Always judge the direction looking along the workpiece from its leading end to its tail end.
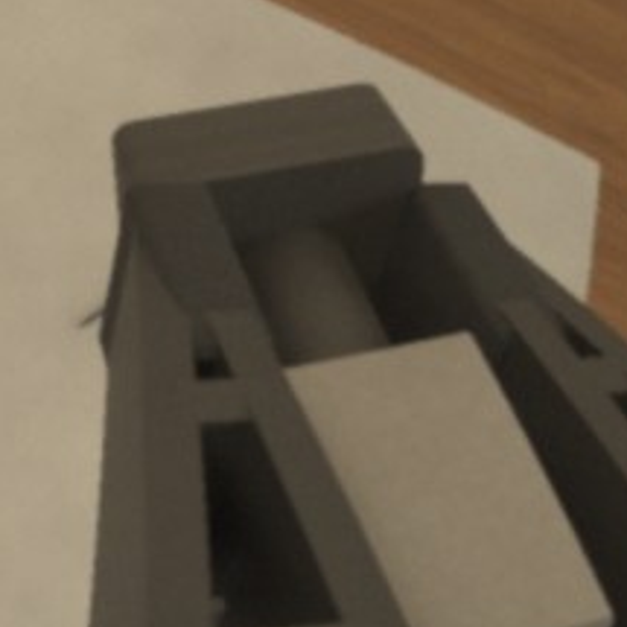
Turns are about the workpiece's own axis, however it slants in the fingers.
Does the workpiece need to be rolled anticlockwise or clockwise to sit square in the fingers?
anticlockwise
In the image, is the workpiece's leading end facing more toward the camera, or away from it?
away
